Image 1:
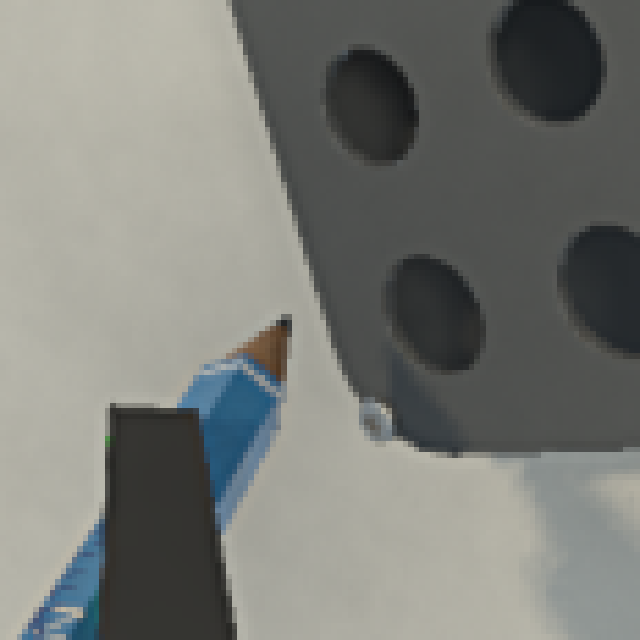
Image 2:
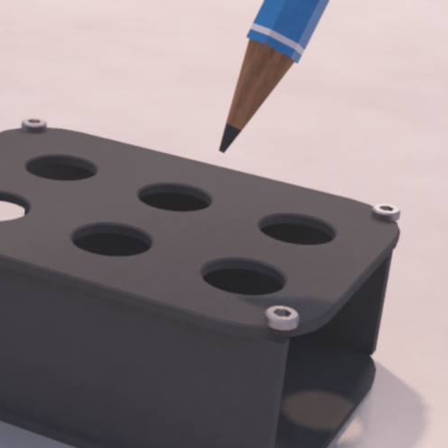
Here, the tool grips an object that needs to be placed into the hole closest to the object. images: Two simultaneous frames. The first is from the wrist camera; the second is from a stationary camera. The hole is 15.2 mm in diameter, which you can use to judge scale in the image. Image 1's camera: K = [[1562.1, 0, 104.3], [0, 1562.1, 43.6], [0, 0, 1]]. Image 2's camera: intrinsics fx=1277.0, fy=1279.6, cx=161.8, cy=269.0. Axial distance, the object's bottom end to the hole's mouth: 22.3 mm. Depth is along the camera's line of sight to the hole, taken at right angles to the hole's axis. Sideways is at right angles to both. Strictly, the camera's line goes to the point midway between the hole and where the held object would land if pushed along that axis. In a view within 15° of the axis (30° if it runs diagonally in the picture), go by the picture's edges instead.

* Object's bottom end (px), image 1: (288, 319)
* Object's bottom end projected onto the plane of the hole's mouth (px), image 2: (208, 268)
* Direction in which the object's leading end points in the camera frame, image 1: [0.36, -0.27, 0.89]
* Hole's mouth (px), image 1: (431, 316)
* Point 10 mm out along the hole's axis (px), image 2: (249, 224)

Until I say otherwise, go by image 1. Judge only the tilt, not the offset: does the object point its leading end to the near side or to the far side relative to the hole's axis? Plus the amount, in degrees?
Far side, 22 degrees

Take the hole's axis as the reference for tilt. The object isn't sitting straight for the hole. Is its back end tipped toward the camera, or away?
Toward
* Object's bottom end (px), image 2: (221, 152)
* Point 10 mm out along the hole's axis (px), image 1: (379, 340)
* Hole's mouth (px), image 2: (243, 275)
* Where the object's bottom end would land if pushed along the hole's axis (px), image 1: (408, 267)

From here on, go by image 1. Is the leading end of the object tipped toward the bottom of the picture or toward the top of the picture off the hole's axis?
Up

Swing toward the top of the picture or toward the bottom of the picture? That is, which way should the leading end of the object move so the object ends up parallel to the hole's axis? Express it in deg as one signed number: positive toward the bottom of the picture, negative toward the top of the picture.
17

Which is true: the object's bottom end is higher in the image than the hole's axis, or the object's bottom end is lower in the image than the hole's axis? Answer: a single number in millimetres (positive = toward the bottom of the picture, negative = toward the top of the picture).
-6.5

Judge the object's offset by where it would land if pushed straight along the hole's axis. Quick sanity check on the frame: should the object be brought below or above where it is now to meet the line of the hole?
Below
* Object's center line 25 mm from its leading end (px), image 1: (225, 422)
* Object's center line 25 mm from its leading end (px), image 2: (286, 20)
